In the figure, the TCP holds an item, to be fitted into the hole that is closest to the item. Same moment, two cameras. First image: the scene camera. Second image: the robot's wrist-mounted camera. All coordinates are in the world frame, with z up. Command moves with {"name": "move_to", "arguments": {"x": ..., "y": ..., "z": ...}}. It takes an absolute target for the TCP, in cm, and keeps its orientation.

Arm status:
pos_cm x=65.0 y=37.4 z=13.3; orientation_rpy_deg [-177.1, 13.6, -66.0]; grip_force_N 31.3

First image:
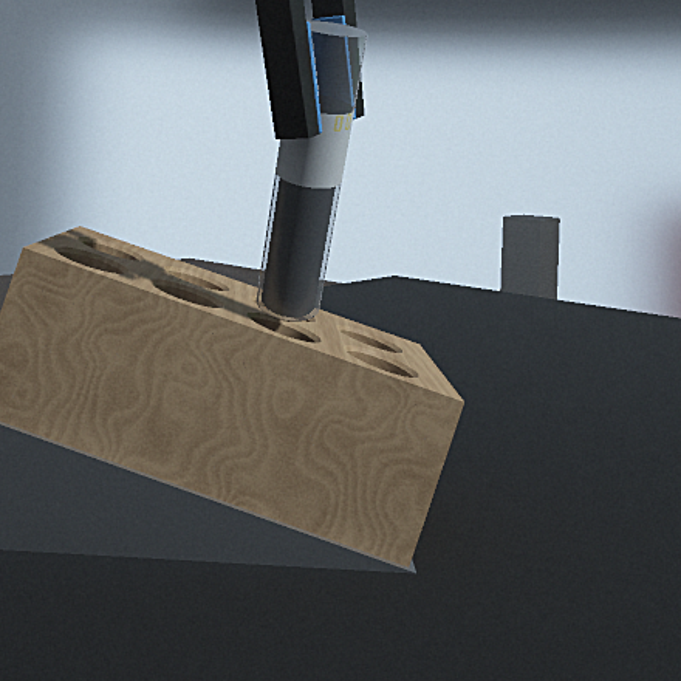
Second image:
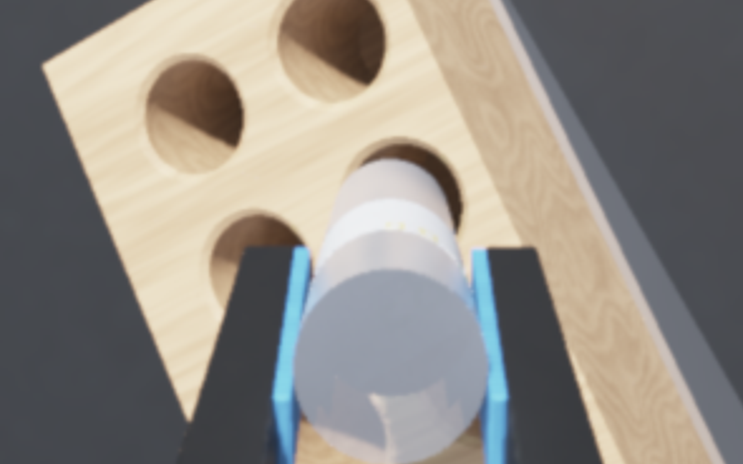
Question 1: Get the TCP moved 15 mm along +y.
{"name": "move_to", "arguments": {"x": 65.0, "y": 38.9, "z": 13.3}}
